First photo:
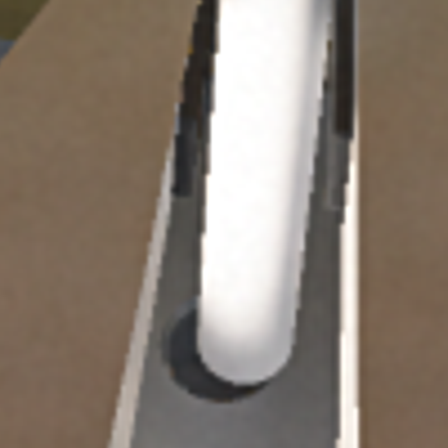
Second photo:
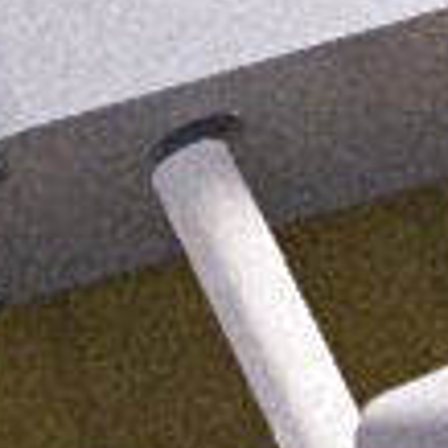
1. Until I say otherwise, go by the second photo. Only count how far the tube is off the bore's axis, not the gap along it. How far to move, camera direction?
1 mm away from the camera.
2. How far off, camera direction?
1 mm too close to the camera.
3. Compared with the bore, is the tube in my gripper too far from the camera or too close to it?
It's too close to the camera.
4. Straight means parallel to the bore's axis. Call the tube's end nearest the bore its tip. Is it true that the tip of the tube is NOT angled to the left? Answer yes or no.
no
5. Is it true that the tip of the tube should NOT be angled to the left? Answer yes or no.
yes
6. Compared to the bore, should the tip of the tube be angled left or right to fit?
Right.
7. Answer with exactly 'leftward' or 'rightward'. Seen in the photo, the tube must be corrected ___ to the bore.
rightward
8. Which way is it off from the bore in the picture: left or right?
Left
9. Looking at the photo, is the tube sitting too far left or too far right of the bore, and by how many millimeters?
Too far left, 2 mm
